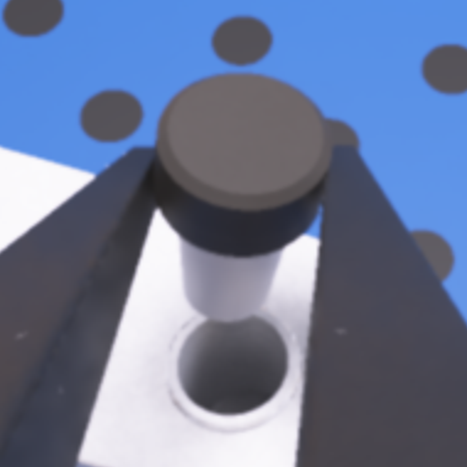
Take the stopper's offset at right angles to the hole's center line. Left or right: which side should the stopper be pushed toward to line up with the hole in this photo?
left
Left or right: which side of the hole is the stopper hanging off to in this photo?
right
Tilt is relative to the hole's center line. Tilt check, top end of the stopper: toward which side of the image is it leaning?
Right
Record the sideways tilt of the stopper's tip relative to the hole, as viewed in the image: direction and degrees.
Left, 10°
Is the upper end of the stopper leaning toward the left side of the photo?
No
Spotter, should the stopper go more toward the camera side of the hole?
Yes
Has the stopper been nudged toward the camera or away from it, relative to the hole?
Away from it
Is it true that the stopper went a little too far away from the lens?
Yes
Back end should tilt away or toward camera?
toward
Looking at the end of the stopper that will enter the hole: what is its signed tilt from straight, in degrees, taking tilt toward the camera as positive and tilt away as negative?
6°
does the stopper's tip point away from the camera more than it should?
no
